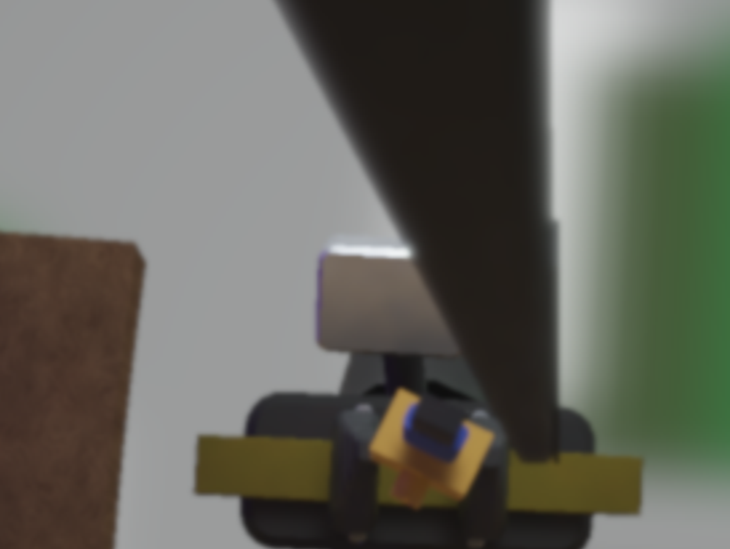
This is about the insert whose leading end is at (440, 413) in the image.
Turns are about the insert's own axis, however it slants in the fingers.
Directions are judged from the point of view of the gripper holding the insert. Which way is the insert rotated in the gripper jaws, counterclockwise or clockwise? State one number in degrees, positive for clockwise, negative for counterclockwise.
-23
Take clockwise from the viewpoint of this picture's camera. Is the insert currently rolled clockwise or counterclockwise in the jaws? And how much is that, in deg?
Clockwise, 23°
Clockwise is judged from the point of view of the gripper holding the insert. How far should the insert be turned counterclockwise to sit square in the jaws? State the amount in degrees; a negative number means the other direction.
-23
